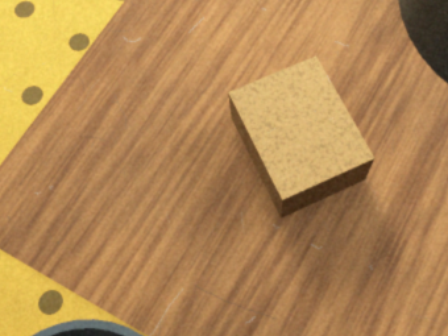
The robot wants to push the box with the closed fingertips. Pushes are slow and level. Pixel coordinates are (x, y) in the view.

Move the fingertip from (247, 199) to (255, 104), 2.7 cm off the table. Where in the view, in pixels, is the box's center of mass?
(298, 137)

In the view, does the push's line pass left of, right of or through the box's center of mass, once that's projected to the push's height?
Left of it

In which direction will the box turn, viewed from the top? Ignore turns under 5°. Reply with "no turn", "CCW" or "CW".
CW
